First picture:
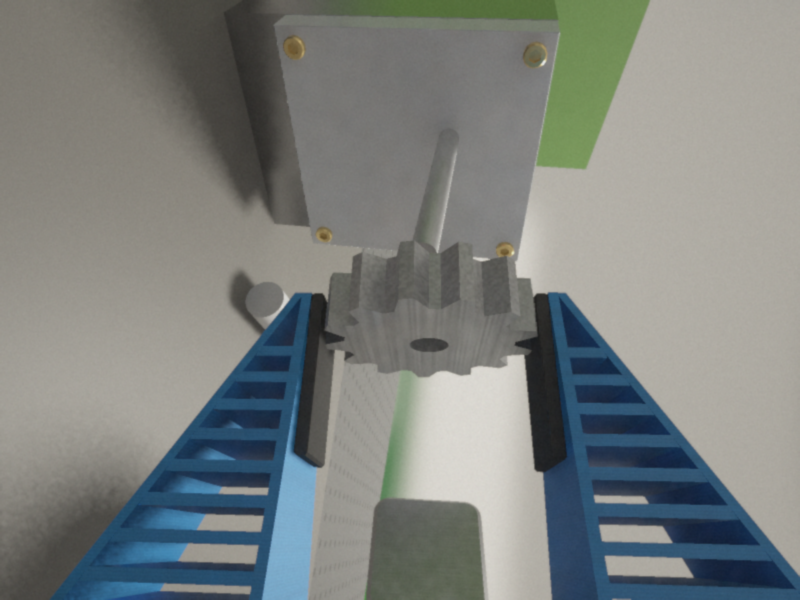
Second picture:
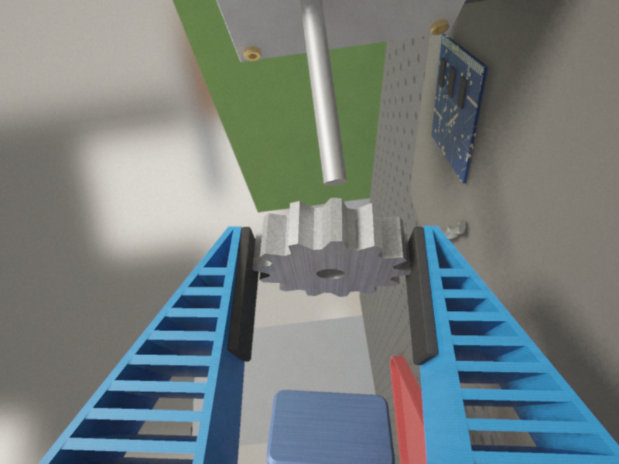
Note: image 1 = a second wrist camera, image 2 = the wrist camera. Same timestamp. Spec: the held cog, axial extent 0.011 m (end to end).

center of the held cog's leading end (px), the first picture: (429, 295)
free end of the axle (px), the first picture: (423, 253)
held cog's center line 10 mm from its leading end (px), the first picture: (429, 341)
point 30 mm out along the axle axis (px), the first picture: (400, 354)
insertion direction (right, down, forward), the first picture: [0.17, -0.68, 0.71]
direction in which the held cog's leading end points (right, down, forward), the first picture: [0.03, -0.89, 0.45]
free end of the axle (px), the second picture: (335, 182)
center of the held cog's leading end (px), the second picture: (330, 236)
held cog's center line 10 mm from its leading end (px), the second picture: (330, 271)
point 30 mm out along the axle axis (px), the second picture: (350, 291)
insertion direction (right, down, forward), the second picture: [-0.12, -0.99, 0.12]
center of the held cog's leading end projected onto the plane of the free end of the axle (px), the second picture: (324, 184)
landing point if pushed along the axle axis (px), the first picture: (437, 250)
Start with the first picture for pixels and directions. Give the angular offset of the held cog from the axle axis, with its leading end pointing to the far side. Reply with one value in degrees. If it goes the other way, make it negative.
-19
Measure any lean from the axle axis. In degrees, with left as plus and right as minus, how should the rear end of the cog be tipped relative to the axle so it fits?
+10°
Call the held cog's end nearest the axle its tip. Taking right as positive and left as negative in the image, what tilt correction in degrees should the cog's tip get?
10°
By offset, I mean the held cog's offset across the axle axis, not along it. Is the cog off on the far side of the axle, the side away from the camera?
No
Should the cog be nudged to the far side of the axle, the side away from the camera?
Yes
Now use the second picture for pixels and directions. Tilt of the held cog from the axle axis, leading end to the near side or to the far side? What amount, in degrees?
far side, 20°
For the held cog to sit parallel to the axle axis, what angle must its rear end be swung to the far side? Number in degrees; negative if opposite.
20
